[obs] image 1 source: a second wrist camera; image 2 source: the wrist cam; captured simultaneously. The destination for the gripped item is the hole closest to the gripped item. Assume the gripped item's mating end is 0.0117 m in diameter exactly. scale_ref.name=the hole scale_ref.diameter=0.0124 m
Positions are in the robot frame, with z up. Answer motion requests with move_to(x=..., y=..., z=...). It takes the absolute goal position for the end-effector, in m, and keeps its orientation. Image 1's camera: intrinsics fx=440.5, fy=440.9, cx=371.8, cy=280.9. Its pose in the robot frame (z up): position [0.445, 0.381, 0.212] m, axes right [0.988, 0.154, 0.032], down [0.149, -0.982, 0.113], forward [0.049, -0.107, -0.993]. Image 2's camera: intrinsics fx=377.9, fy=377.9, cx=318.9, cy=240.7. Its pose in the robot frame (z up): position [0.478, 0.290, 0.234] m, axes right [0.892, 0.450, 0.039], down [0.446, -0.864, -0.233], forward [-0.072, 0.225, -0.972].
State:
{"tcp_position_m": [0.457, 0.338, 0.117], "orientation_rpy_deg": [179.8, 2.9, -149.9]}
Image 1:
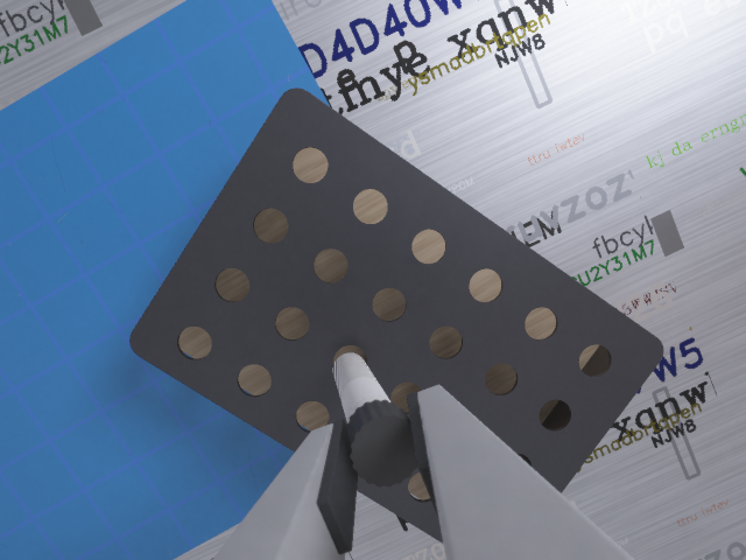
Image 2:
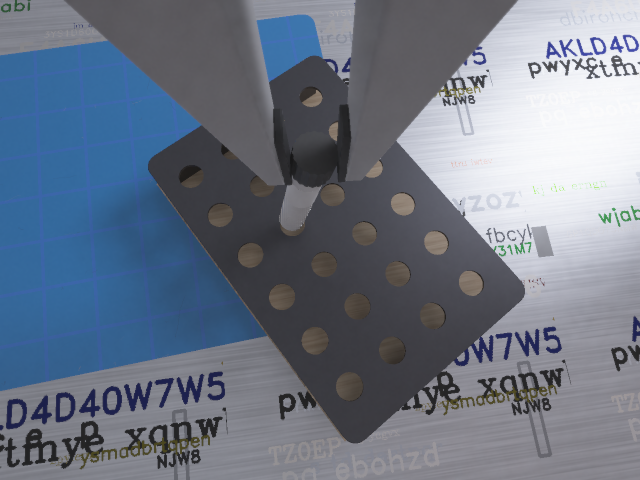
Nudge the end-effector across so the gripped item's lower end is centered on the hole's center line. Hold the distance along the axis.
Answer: move_to(x=0.457, y=0.338, z=0.117)

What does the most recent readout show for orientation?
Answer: [179.8, 2.9, -149.9]
